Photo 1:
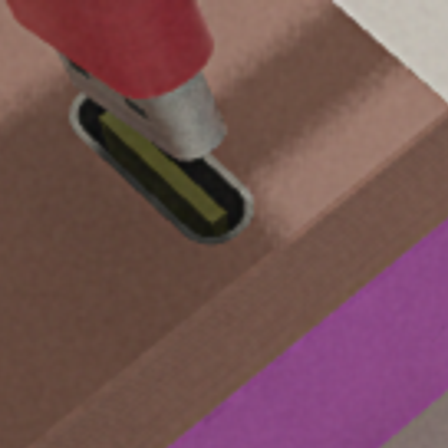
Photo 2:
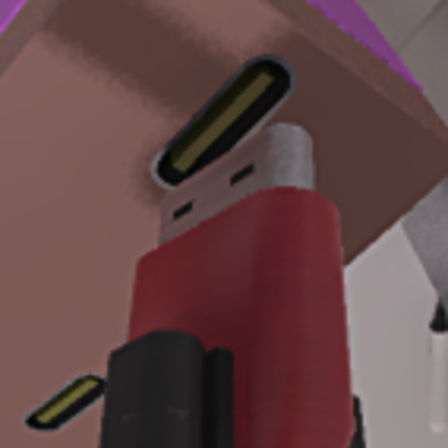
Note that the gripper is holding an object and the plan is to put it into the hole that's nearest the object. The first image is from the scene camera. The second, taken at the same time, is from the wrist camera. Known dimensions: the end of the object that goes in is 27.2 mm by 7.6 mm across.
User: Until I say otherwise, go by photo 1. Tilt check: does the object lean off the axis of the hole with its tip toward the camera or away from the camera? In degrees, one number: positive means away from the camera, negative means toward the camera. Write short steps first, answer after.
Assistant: If it were straight, the object would be seen about 37° from end-on
It's seen about 52° from end-on
Its tail end leans 52 - 37 = 15° away from the camera, so its tip points toward the camera
So: -15
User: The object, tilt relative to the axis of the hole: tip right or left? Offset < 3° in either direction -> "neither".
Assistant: Right
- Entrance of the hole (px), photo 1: [161, 161]
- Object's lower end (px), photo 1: [147, 104]
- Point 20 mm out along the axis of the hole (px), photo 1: [136, 62]
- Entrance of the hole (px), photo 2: [222, 127]
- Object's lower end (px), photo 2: [233, 172]
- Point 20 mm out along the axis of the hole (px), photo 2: [245, 212]
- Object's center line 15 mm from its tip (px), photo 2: [230, 263]
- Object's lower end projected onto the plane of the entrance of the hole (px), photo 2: [220, 127]
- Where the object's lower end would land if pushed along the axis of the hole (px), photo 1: [161, 159]
